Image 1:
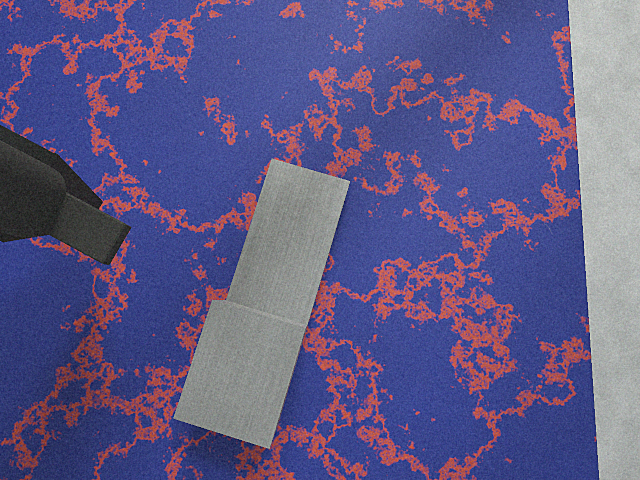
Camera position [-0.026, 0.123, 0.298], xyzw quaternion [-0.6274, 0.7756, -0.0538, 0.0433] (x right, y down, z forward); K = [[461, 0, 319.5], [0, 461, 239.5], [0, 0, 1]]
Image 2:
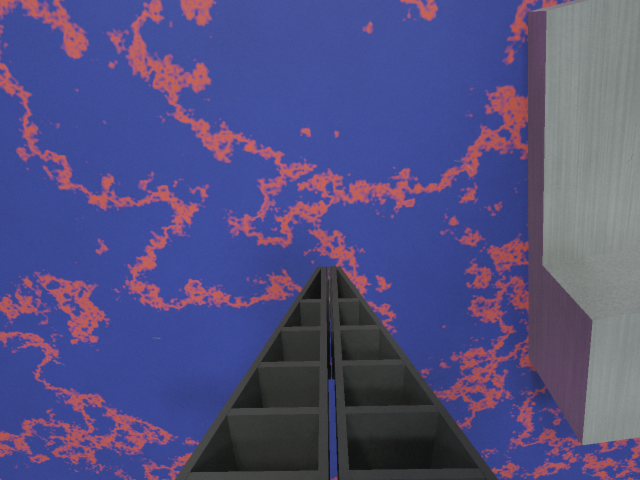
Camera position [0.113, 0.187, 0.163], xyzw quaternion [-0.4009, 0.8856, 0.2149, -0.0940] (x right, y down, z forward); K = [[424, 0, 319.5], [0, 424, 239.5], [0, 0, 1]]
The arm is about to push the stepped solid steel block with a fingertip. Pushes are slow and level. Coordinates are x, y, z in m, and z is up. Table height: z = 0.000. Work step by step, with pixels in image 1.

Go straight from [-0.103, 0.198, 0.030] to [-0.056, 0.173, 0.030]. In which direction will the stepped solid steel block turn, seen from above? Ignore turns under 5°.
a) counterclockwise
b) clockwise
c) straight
Center of mass: [260, 327]
Path: [214, 471] to [243, 375]
The line of the push goes through the center of mass.
That leaves almost no lever to turn it.
Answer: c
